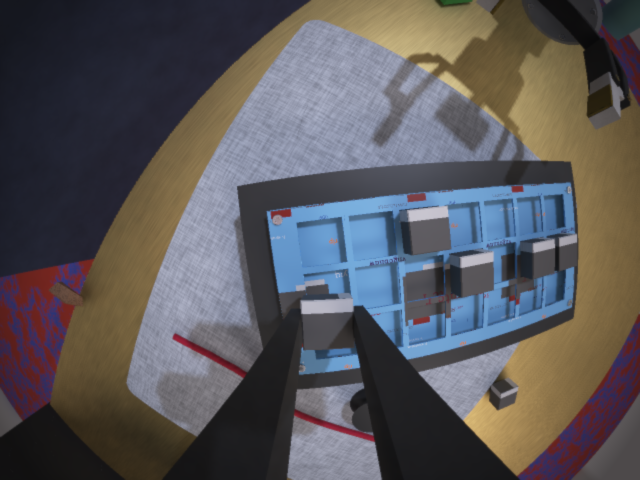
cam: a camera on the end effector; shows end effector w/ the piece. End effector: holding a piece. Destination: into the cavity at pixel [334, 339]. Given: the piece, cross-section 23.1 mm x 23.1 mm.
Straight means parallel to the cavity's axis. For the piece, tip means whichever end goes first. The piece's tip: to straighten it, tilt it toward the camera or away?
Toward, by 8°.
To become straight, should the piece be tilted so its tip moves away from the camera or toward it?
It should be tilted so its tip moves toward the camera.
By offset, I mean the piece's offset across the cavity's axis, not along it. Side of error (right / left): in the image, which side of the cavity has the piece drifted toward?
Left
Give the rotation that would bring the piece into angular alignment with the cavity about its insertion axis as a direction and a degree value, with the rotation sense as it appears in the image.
anticlockwise 5 deg
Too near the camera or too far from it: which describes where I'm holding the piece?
Too near the camera.
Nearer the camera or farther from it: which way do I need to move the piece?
Farther from it.
